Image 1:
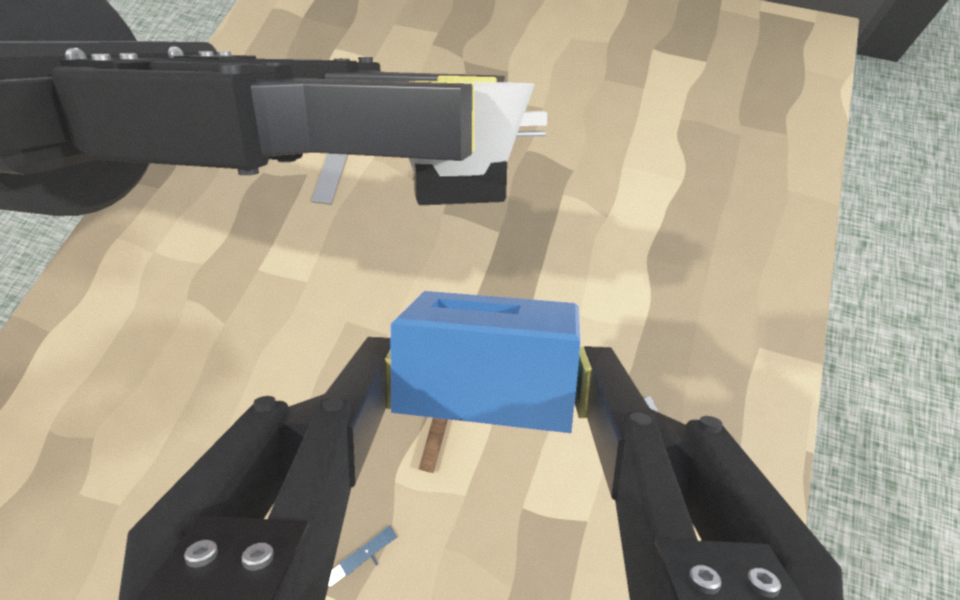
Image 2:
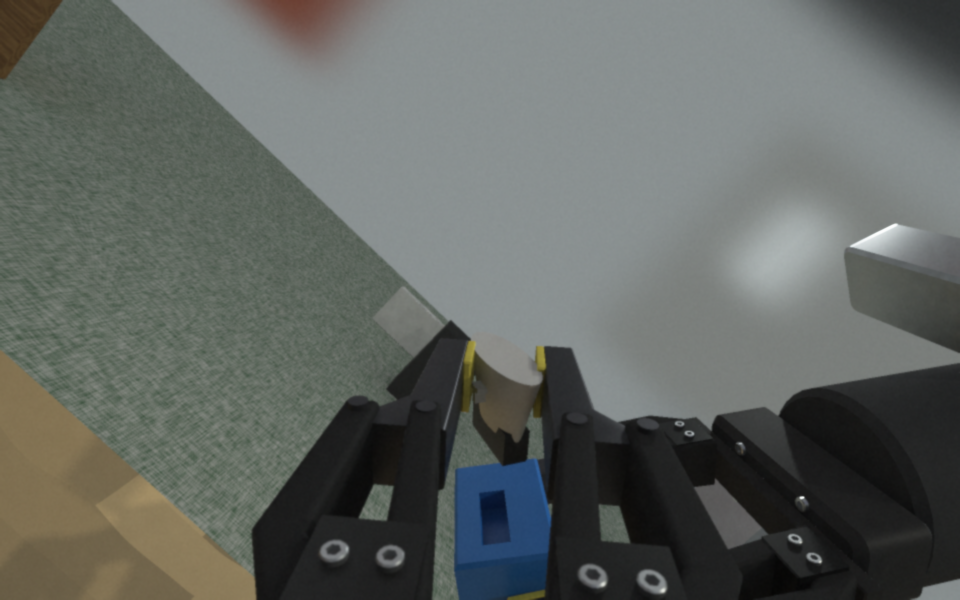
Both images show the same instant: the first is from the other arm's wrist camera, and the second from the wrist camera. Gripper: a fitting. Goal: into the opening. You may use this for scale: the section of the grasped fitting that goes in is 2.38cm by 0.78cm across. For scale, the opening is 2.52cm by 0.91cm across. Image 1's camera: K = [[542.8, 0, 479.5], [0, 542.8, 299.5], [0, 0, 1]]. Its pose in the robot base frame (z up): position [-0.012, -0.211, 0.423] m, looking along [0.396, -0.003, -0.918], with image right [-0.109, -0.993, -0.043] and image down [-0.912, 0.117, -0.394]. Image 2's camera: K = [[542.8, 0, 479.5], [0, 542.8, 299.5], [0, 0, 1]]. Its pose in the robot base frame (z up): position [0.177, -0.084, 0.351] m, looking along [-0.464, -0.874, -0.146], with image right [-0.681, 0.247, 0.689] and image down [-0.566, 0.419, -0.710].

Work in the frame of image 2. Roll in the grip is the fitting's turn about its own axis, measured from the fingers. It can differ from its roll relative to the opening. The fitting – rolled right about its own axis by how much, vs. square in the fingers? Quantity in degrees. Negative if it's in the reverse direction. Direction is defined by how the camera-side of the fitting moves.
26

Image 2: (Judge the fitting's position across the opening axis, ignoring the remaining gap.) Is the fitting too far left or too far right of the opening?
right

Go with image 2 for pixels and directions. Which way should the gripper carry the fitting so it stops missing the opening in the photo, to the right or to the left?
It should carry it to the left.

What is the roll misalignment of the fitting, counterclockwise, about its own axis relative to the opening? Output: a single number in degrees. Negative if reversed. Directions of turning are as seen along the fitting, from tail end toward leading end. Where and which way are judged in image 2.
20

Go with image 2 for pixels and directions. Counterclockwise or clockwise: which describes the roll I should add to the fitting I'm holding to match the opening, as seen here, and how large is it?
Clockwise, 20°.

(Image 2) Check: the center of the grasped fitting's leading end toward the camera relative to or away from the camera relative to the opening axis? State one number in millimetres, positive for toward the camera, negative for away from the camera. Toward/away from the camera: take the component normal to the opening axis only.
5.1

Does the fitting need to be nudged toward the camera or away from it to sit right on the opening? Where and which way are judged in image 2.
Away from it

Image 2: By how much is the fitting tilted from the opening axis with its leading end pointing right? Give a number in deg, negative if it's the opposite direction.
-10
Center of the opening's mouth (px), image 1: [476, 306]
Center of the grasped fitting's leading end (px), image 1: [459, 200]
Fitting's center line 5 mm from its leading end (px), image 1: [459, 181]
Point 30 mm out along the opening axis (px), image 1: [480, 202]
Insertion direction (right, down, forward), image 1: [-0.04, 0.96, 0.28]
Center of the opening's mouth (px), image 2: [493, 515]
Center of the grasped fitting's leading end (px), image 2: [498, 442]
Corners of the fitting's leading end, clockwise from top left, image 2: [473, 426], [494, 422], [525, 461], [502, 466]
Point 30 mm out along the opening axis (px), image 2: [482, 437]
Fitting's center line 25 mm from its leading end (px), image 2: [503, 368]
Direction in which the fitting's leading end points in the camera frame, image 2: [-0.05, 0.95, 0.31]
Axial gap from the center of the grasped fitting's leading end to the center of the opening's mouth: 30.8 mm
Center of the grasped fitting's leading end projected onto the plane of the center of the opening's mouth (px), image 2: [508, 524]
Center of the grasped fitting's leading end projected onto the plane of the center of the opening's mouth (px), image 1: [456, 309]
